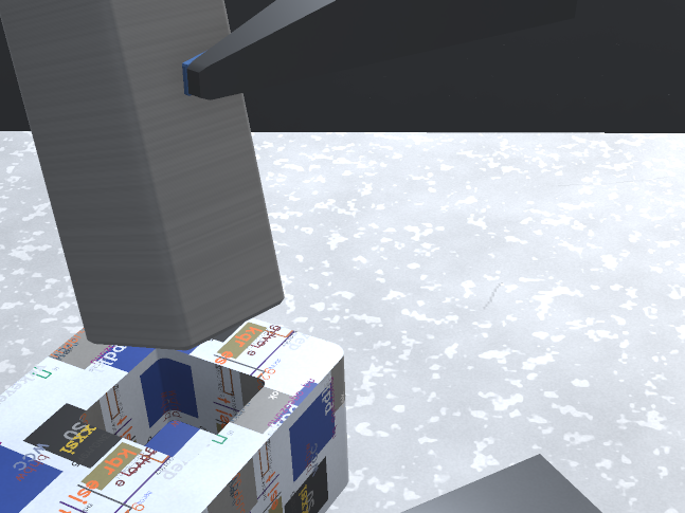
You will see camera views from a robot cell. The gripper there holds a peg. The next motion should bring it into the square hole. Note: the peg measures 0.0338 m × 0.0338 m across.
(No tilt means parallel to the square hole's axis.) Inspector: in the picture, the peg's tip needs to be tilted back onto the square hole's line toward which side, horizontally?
Left
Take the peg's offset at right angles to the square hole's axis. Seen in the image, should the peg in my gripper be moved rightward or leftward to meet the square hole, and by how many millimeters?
Leftward, 6 mm
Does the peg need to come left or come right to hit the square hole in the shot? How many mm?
Left, 6 mm
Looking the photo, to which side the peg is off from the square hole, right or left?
Right
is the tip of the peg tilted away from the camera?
no
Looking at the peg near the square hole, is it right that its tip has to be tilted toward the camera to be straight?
No
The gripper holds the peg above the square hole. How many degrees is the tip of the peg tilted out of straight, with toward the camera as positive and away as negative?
+20°
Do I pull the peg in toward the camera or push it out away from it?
Push it out away from the camera, 6 mm.
